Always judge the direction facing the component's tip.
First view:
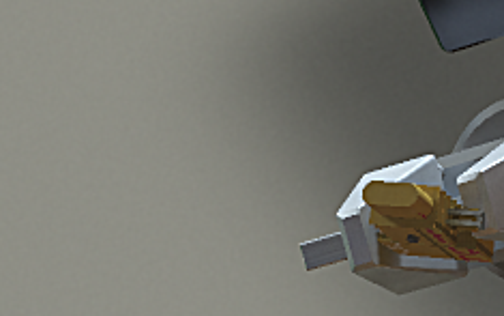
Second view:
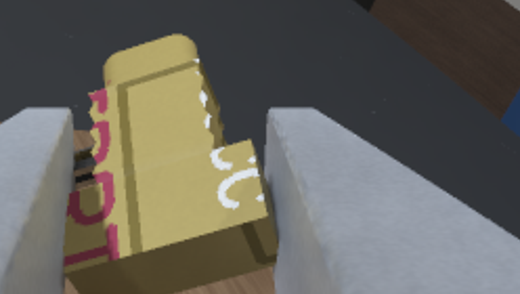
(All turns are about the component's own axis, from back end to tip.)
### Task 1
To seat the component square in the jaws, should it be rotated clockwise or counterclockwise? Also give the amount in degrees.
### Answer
Counterclockwise, 18°
